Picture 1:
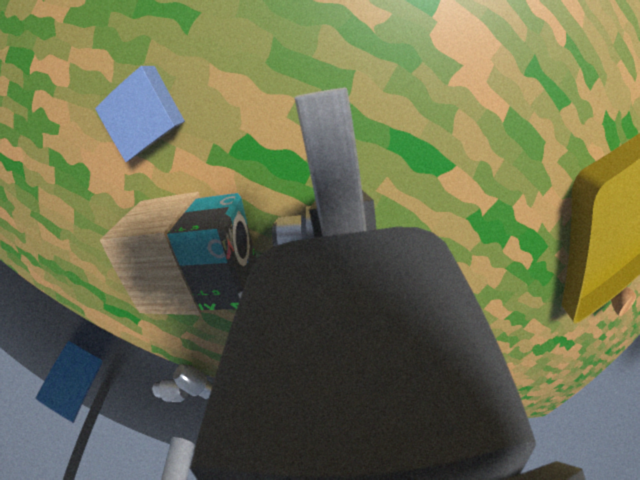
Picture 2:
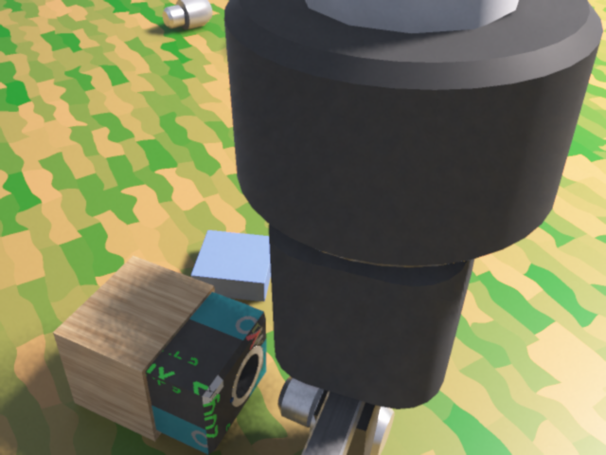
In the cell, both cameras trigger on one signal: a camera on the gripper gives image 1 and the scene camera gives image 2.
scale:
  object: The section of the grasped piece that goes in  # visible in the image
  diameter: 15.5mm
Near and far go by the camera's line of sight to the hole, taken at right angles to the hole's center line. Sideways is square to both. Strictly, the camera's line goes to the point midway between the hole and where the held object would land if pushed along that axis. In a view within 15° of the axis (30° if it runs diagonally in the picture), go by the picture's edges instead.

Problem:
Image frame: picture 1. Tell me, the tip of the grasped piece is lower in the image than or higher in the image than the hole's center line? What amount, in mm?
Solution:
0.0 mm
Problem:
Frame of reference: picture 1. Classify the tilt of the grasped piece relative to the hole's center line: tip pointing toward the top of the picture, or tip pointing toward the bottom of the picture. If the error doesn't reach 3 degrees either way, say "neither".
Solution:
neither
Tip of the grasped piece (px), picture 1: [274, 236]
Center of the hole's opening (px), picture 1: [241, 239]
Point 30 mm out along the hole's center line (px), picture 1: [313, 233]
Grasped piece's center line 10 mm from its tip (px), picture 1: [299, 234]
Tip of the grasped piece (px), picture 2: [285, 391]
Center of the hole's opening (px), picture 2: [247, 375]
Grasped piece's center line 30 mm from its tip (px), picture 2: [369, 426]
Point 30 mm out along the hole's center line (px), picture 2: [328, 409]
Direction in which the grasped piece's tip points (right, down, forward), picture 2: [-0.90, -0.29, 0.32]
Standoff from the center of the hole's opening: 14.3 mm
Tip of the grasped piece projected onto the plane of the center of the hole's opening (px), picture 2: [247, 376]
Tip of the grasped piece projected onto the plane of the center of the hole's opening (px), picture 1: [241, 239]
